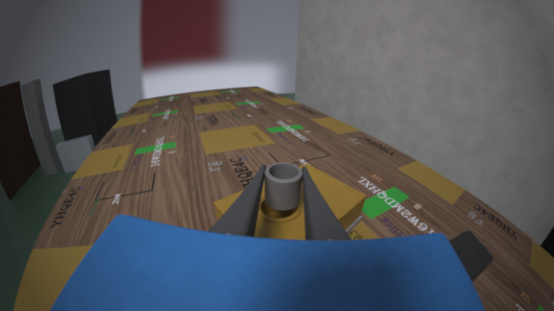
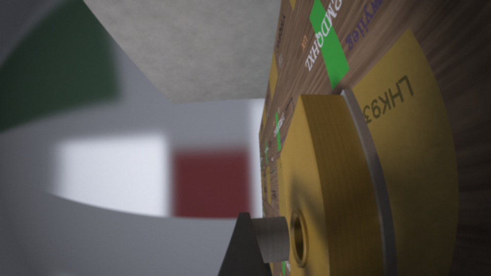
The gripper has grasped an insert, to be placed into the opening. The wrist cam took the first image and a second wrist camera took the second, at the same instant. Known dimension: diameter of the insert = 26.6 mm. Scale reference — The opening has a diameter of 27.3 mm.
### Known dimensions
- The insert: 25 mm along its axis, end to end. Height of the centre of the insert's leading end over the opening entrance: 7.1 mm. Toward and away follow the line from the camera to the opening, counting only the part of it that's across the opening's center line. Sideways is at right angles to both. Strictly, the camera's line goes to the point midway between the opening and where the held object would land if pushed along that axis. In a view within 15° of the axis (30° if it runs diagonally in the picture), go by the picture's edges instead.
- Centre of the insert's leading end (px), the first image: [282, 198]
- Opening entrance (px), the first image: [278, 204]
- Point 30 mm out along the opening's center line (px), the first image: [279, 171]
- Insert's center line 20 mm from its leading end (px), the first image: [283, 176]
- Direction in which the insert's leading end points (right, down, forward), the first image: [-0.03, 0.89, 0.45]
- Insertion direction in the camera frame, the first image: [-0.03, 0.89, 0.45]
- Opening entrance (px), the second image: [296, 238]
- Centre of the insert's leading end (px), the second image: [285, 238]
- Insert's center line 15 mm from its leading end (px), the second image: [258, 240]
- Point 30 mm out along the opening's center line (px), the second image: [244, 242]
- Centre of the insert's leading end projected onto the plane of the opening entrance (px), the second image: [297, 237]
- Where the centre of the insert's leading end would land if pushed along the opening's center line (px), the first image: [281, 205]

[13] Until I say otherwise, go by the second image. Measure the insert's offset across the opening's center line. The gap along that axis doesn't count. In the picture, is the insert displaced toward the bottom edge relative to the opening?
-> No

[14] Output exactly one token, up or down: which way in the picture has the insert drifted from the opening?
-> up

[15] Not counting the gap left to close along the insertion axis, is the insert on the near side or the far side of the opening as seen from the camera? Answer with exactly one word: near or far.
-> near

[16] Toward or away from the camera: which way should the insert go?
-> Away from the camera
